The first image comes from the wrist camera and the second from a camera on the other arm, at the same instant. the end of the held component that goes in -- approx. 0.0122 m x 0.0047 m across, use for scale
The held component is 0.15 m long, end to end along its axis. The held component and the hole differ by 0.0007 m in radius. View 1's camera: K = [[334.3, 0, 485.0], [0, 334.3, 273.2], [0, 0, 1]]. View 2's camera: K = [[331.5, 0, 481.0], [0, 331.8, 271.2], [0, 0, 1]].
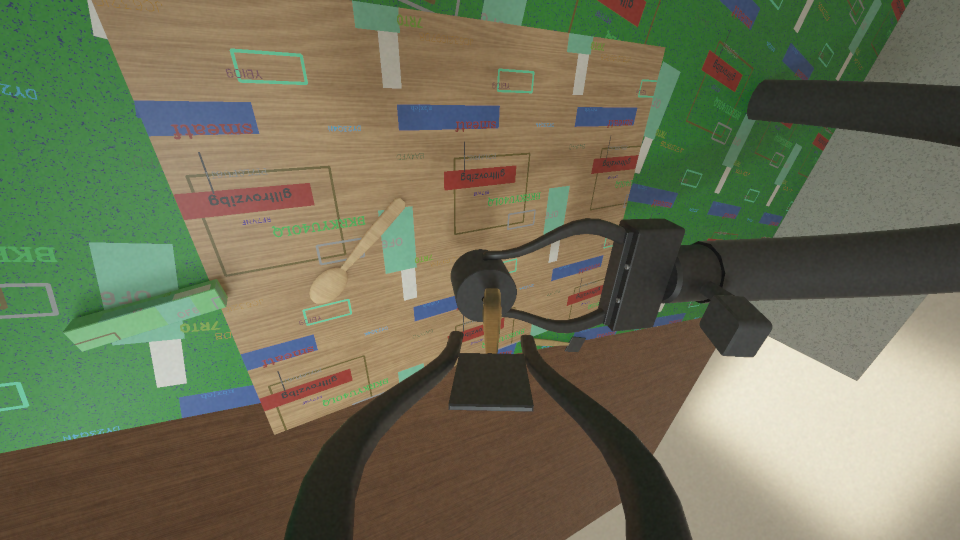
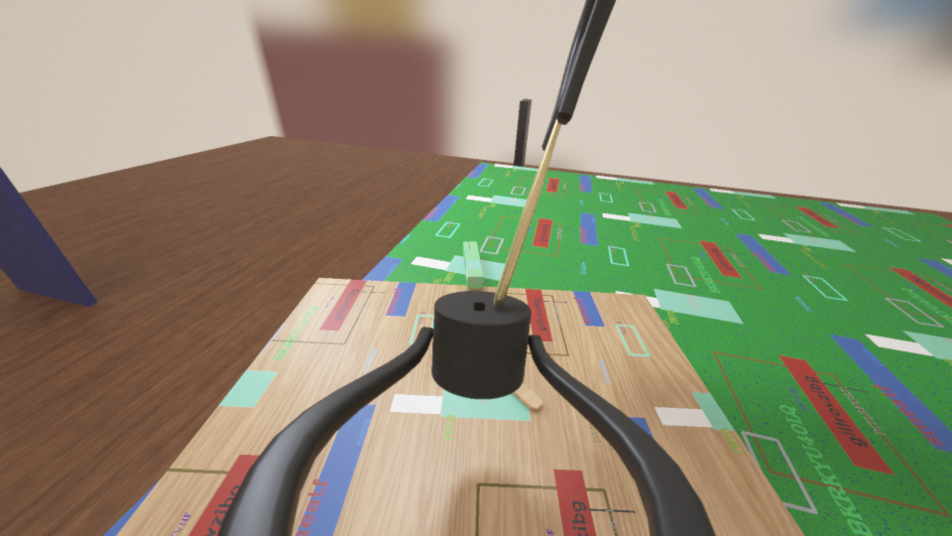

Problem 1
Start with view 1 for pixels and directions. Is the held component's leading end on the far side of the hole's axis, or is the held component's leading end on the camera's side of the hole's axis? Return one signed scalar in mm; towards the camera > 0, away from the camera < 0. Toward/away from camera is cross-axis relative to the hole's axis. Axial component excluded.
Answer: +7.7
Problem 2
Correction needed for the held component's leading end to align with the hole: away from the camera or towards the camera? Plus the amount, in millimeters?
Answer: away, 7.7 mm
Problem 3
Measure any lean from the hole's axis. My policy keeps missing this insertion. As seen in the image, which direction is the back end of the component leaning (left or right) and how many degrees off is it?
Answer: Left, 6.8 degrees
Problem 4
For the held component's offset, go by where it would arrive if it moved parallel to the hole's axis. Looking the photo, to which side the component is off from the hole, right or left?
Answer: Right
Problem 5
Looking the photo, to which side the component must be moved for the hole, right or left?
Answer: Left
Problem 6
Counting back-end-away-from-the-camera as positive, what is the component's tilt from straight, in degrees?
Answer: -18.5 degrees
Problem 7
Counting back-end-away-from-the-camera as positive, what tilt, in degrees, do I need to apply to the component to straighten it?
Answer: 18.5 degrees
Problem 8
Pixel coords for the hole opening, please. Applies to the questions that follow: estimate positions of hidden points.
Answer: (490, 298)
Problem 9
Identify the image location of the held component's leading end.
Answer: (492, 289)
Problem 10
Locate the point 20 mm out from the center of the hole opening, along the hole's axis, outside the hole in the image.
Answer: (495, 312)
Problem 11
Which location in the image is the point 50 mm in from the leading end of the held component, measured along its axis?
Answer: (492, 311)
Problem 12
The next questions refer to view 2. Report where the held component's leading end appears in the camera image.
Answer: (496, 306)
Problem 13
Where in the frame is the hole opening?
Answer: (479, 306)
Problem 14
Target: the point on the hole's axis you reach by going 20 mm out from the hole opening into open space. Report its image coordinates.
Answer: (482, 268)
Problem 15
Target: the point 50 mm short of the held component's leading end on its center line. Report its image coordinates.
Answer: (528, 212)
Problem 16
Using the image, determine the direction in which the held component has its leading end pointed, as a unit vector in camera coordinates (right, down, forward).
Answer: [-0.32, 0.95, 0.00]
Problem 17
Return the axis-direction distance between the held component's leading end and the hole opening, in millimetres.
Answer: 1.1 mm
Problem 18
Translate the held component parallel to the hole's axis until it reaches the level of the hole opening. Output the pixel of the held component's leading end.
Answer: (496, 308)
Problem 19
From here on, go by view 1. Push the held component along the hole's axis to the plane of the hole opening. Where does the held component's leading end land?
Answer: (492, 289)
